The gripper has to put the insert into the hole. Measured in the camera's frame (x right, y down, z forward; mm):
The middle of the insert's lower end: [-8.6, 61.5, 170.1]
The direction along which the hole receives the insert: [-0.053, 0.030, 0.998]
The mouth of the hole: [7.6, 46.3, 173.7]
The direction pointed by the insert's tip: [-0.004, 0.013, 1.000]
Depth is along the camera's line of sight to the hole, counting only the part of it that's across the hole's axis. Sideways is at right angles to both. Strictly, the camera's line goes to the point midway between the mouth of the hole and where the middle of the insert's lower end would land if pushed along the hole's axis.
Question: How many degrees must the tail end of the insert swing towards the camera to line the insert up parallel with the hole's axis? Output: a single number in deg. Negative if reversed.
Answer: 0.5

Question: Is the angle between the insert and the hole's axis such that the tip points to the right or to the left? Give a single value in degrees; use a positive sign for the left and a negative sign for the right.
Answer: -2.9

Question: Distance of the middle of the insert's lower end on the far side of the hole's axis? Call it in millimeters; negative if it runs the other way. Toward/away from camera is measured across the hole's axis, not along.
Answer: 12

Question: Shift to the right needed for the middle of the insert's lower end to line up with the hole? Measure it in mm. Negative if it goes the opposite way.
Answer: 19
